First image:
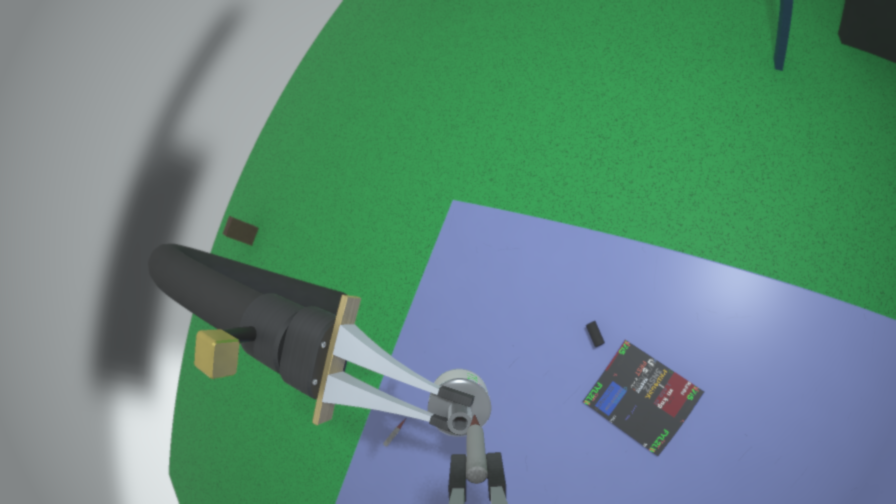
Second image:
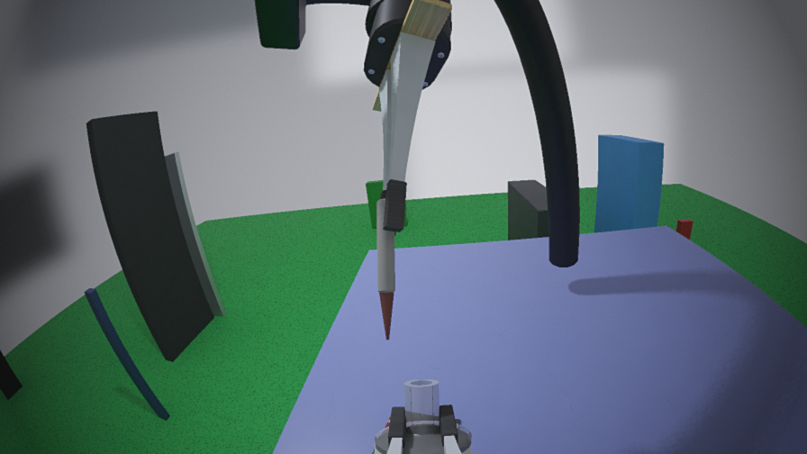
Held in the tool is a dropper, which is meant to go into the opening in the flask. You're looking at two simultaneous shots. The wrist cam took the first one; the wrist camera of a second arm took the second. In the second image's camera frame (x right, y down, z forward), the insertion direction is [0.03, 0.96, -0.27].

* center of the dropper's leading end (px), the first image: (474, 415)
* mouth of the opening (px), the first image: (460, 423)
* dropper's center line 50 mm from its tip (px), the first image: (475, 450)
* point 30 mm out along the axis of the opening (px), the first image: (460, 441)
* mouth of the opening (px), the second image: (421, 382)
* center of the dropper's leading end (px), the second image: (387, 339)
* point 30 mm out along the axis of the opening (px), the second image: (419, 326)
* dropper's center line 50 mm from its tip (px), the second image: (385, 246)
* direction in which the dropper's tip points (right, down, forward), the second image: [0.02, 0.97, -0.23]
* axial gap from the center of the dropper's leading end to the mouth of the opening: 23.1 mm
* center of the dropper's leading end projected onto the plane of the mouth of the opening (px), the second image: (389, 381)
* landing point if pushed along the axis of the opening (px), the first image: (472, 404)
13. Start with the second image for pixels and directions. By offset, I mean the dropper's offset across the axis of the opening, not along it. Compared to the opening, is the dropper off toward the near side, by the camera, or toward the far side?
Toward the far side, 5.2 mm.
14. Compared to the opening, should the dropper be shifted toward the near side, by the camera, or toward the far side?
Toward the near side, 5.2 mm.
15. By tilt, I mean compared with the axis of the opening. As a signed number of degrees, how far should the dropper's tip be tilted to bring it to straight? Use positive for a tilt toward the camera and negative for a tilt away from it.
+2°
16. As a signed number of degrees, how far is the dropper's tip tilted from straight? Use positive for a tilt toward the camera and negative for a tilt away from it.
-2°
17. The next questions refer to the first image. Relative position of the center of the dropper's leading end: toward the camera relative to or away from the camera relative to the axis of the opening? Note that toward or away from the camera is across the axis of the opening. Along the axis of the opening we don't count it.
toward
